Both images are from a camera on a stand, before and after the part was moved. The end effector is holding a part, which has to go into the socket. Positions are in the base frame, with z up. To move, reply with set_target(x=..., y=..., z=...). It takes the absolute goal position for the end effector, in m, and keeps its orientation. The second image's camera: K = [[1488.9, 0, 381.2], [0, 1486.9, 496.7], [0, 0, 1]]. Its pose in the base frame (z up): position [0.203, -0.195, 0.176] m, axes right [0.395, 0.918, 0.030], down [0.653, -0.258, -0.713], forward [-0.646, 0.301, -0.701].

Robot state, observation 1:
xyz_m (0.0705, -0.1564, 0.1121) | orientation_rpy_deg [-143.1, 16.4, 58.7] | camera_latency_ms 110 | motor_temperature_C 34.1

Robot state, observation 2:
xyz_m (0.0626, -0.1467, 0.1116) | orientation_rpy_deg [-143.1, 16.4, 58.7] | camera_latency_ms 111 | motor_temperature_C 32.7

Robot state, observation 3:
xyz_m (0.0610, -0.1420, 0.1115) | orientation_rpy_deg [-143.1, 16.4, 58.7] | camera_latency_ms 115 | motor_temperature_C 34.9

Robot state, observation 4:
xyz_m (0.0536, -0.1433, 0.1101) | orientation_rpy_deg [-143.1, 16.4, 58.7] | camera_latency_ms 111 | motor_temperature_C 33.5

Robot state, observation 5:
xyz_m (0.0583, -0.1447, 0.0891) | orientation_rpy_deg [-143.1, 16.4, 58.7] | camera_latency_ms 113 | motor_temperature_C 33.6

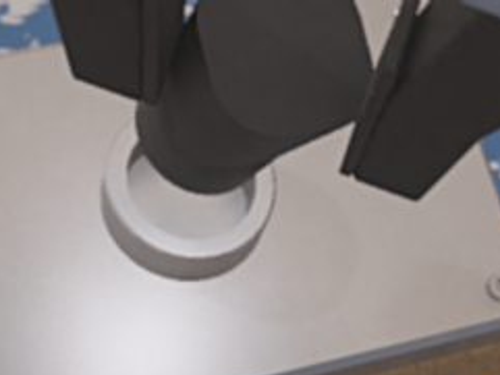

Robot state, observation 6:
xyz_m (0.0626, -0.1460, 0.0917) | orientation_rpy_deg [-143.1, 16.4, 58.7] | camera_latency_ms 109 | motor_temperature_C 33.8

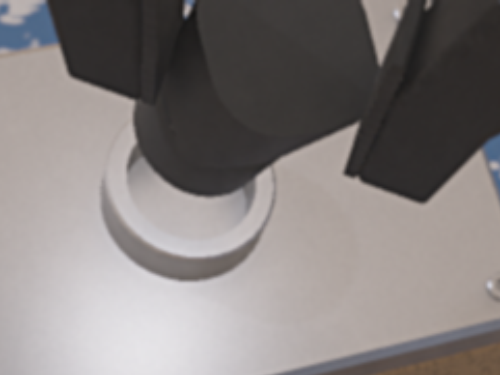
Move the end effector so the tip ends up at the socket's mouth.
set_target(x=0.0520, y=-0.1442, z=0.0782)
